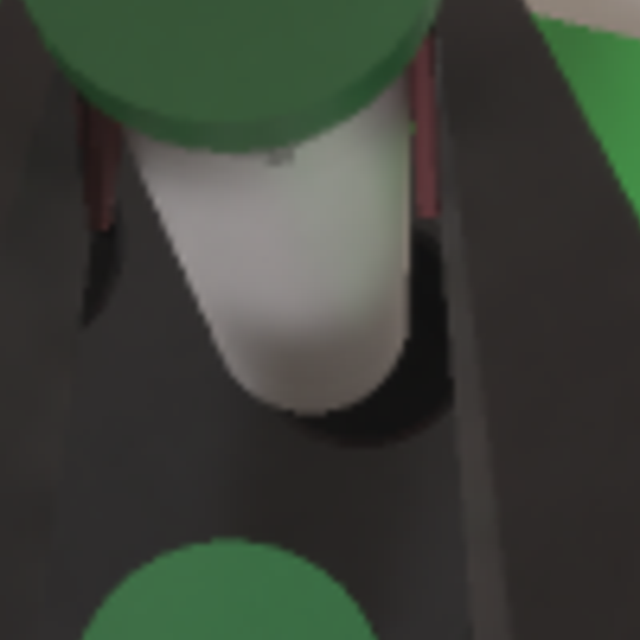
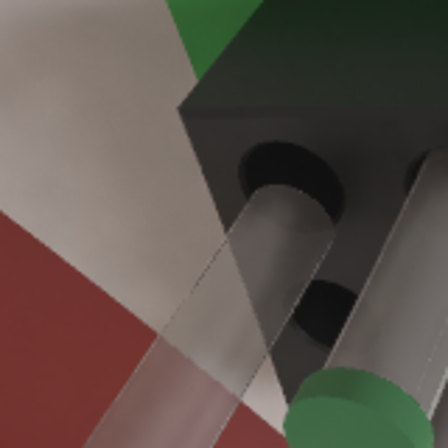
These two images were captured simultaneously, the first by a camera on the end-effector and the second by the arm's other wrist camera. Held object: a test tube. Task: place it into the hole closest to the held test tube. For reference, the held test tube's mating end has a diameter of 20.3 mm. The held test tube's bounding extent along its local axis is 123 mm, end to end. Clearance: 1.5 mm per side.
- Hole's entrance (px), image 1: (361, 330)
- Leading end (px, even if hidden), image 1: (311, 318)
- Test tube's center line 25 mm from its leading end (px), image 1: (301, 271)
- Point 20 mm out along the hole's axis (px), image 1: (359, 301)
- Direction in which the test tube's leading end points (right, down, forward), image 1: [0.08, 0.22, 0.97]
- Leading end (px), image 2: (293, 218)
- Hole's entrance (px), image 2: (291, 188)
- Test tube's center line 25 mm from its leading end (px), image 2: (245, 294)
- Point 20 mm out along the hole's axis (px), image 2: (256, 245)
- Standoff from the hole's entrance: 4.1 mm
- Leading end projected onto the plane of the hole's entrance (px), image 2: (299, 207)
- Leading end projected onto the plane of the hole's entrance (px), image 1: (312, 324)

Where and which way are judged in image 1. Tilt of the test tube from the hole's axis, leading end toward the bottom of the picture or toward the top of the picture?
Down

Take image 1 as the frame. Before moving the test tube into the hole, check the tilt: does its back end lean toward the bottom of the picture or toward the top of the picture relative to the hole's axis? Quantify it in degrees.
2 degrees up

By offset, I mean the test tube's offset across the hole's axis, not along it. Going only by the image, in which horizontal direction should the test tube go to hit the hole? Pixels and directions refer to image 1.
Rightward

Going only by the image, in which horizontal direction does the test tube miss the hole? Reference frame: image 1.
Leftward

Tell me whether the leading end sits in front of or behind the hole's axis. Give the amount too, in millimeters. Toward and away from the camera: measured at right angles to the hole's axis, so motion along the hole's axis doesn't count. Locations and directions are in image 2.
3.7 mm behind

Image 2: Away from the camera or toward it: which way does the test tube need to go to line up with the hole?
toward
